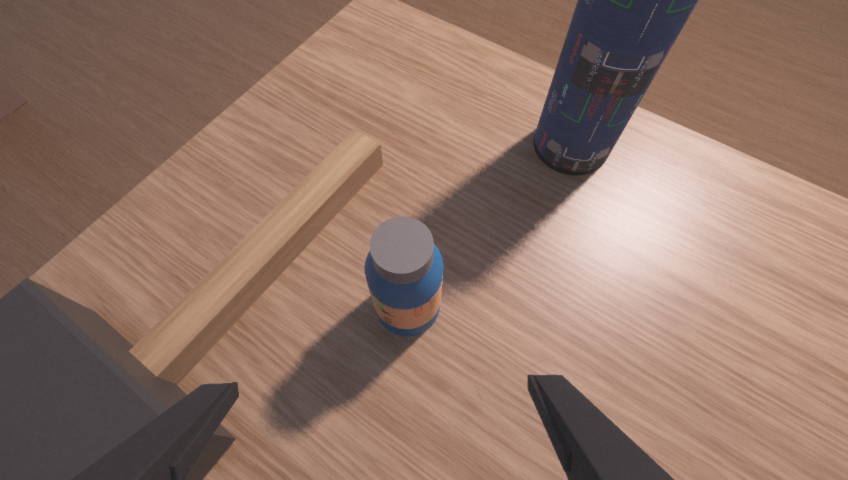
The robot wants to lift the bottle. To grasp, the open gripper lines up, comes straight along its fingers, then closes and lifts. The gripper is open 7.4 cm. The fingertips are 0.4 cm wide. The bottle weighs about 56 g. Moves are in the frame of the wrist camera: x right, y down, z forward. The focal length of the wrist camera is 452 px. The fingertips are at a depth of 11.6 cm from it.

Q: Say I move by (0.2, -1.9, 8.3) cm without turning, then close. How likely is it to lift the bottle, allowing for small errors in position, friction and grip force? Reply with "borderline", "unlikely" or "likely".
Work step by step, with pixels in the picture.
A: Open fingertips: (320, 282) and (489, 278)
Their height above the table: 7.0 cm
Way in: clear.
The fingers overlap it by 0.3 cm from their tips.
They only catch its edge, so the first finger pushes it aside.
Answer: unlikely

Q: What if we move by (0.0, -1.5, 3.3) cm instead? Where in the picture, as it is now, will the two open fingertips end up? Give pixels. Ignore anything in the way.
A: (280, 311) and (504, 305)
